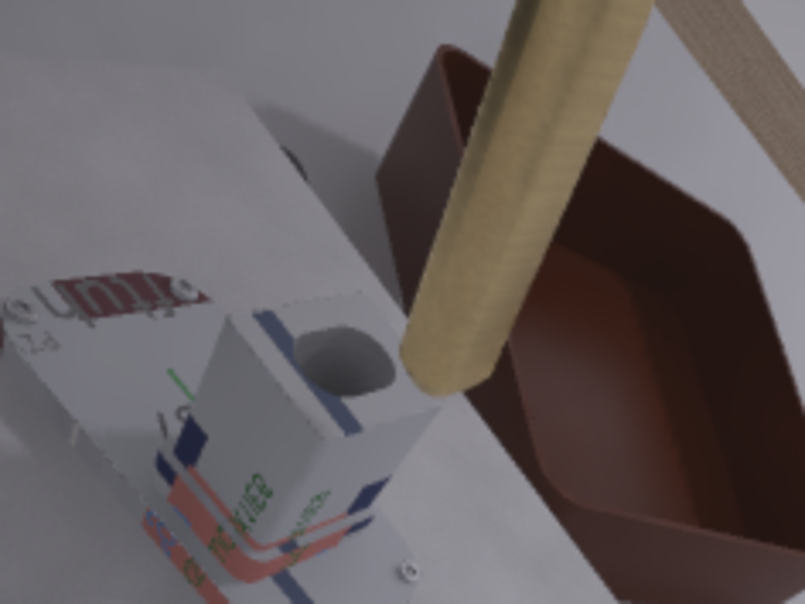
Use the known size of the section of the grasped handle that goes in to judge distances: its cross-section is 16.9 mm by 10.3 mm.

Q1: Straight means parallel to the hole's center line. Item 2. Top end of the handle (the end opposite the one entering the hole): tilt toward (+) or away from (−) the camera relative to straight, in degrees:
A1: -5°
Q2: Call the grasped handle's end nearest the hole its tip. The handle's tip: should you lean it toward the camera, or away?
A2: away
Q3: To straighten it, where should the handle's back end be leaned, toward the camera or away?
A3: It should be leaned toward the camera.
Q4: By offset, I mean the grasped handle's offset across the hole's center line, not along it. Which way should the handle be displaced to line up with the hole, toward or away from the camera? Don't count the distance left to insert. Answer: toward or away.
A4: away
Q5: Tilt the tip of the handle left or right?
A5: Left
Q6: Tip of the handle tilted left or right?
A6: Right
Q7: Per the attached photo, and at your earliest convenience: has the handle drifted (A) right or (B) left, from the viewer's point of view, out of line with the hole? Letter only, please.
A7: A
